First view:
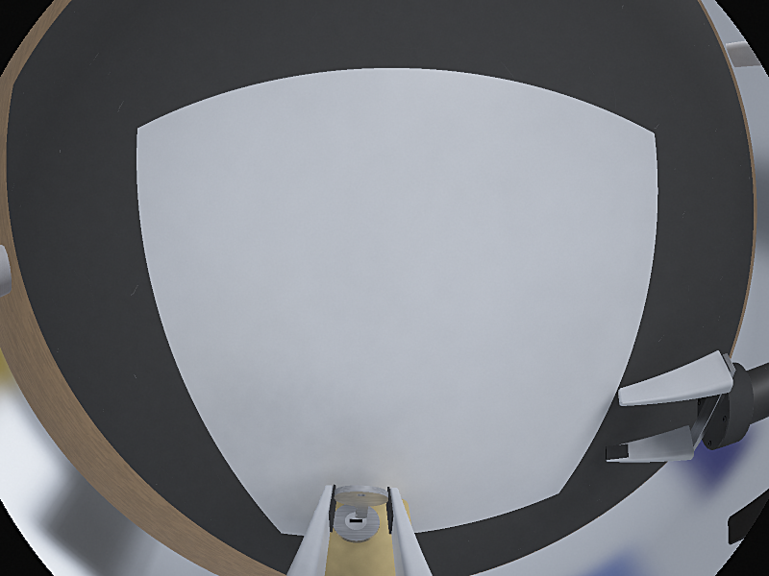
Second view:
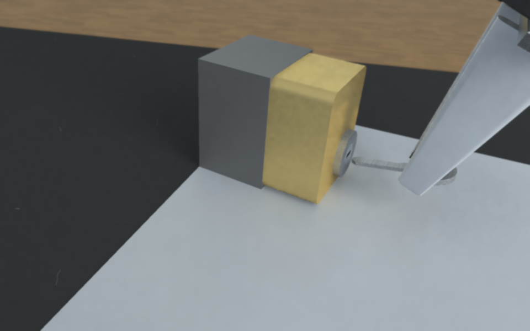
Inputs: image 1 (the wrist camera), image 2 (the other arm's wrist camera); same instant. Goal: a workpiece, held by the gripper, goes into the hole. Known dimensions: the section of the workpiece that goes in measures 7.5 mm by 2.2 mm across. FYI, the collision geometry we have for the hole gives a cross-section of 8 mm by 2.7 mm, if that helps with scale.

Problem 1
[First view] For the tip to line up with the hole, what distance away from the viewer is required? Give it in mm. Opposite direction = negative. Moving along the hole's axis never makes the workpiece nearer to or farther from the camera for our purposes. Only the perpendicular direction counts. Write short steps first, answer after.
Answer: The first view: tip at x=360, y=517, hole at x=355, y=521
The second view: tip at x=352, y=159, hole at x=348, y=154
Let g be the gap along the axis, d the offset away from the first view's camera, and s the offset to the right in the first view
s ≈ 2.9 mm
In the first view it looks 2.7 mm out along the axis: 0.4 g + 0.92 d - 0.02 s = 2.7
In the second view it looks 3.3 mm out along the axis: 0.98 g + 0.1 d - 0.17 s = 3.3
Solving: g = 3.7 mm, d = 1.4 mm
Answer: -1.4
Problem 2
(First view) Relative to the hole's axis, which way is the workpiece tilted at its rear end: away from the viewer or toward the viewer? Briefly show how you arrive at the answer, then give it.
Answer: If it were straight, the workpiece would be seen about 25° from end-on
It's seen about 14° from end-on
Its rear end leans 25 - 14 = 11° toward the viewer, so its tip points away from the viewer
Answer: Toward
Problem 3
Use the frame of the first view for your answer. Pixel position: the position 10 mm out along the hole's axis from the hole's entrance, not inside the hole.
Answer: x=355, y=514
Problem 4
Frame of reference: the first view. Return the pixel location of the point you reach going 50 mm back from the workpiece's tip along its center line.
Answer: x=361, y=493
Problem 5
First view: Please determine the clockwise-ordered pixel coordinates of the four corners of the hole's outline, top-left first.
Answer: x=349, y=519, x=362, y=519, x=362, y=522, x=349, y=522
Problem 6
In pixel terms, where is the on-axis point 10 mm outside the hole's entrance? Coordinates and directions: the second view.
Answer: x=364, y=159
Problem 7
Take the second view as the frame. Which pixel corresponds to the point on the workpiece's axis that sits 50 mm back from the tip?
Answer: x=441, y=172
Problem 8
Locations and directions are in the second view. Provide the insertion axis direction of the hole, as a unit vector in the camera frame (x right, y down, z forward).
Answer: [-0.89, -0.30, 0.35]
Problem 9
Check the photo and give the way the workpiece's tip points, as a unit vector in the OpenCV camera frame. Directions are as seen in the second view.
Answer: [-0.88, -0.14, 0.44]
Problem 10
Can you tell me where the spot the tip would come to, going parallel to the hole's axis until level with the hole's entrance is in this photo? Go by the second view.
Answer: x=346, y=158
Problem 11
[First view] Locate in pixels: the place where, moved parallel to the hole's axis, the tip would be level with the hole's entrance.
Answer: x=360, y=519
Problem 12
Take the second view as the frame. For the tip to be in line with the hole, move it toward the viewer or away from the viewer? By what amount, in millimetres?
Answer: Away, 1.8 mm
